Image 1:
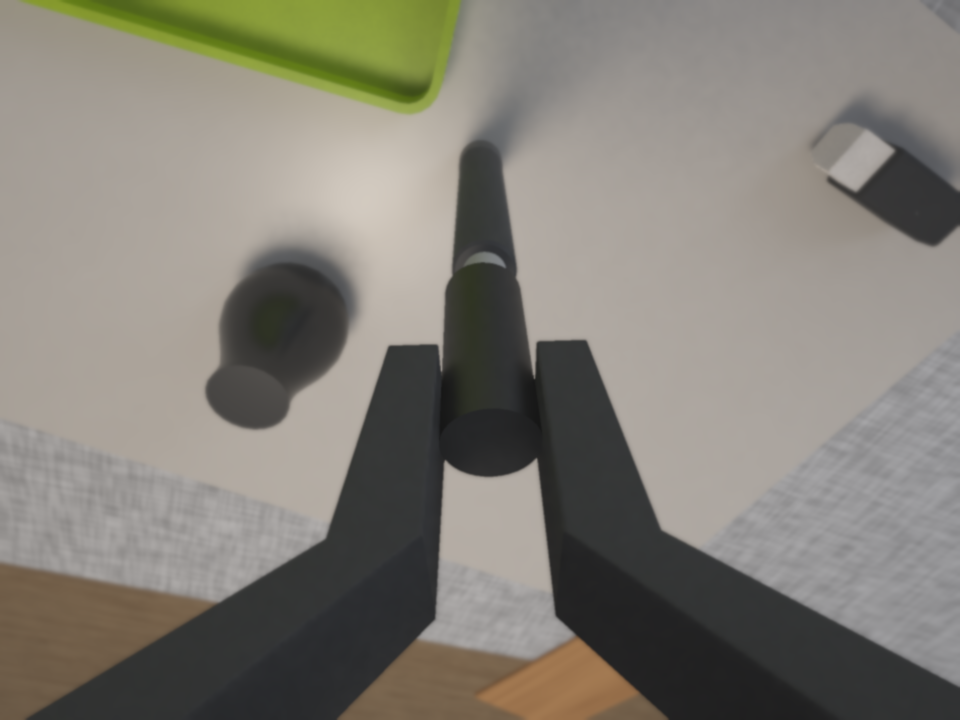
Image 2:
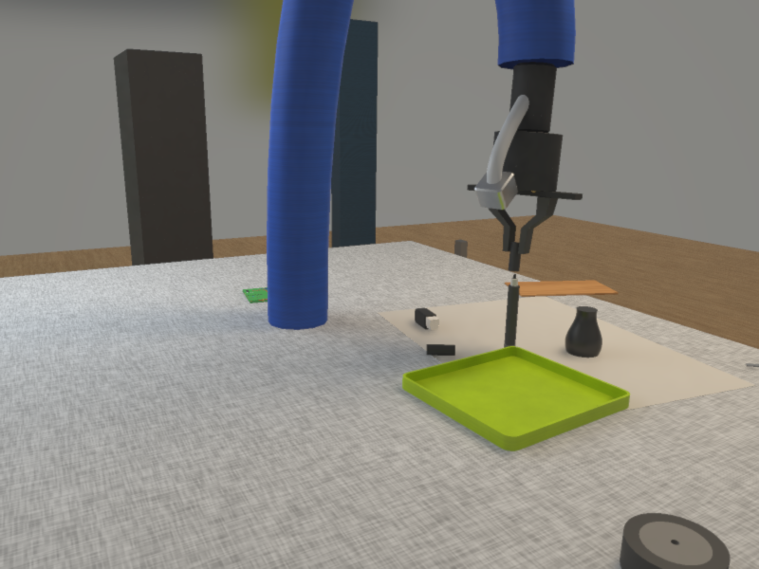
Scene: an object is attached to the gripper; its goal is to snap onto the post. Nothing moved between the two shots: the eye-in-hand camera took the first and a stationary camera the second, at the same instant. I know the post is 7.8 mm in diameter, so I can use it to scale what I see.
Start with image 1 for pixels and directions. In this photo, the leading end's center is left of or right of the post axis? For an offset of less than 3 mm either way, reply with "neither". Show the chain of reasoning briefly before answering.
Leading end at (482, 294), post at (485, 304)
Gap along the axis ≈ 4.2 mm
Pushed straight on, it lands at (482, 281)
Its miss has a component of 2.3 px left
Scale that way ≈ 6.25 px/mm
Offset = 2.3 / 6.25 = 0.4 mm
Answer: neither

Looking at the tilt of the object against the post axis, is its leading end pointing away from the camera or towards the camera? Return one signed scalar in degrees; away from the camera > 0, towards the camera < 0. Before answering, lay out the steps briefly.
If it were straight, the object would be seen about 28° from end-on
It's seen about 34° from end-on
Its rear end leans 34 - 28 = 6° away from the camera, so its leading end points towards the camera
Answer: -6

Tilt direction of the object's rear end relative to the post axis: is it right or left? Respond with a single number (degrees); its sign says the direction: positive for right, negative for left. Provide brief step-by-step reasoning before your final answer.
Leading end at (482, 294)
20 mm back along its center line: (487, 384)
If it were straight, that would be at (485, 371)
The difference has a component of 2.3 px right
At about 8.11 px/mm, that's 2.3 / 8.11 = 0.3 mm
Its rear end leans asin(0.3 / 20) = 1° that way, so its leading end points left
Answer: +1

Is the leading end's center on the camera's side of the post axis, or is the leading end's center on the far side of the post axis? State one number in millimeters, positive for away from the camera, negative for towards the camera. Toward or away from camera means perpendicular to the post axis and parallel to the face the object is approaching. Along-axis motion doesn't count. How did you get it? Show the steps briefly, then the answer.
Image 1: leading end at (482, 294), post at (485, 304)
Image 2: leading end at (513, 270), post at (514, 274)
Let g be the gap along the axis, d the offset away from image 1's camera, and s the offset to the right in image 1
s ≈ -0.4 mm
In image 1 it looks -1.6 mm out along the axis: 0.49 g + 0.87 d = -1.6
In image 2 it looks 3.2 mm out along the axis: 0.97 g + 0.2 d + 0.1 s = 3.2
Solving: g = 4.2 mm, d = -4.2 mm
Answer: -4.2

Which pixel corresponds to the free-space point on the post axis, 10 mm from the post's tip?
(486, 338)

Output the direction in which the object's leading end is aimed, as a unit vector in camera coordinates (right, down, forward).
[-0.03, -0.65, 0.76]

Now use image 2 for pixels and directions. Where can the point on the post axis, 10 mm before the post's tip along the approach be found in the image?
(515, 264)

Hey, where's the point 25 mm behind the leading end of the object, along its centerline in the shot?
(516, 247)

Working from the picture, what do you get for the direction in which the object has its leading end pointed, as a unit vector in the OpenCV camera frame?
[-0.07, 0.98, 0.16]

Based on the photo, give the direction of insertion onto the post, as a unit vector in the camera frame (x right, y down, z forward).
[-0.01, 0.97, 0.25]

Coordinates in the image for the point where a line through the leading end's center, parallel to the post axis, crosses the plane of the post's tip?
(513, 274)
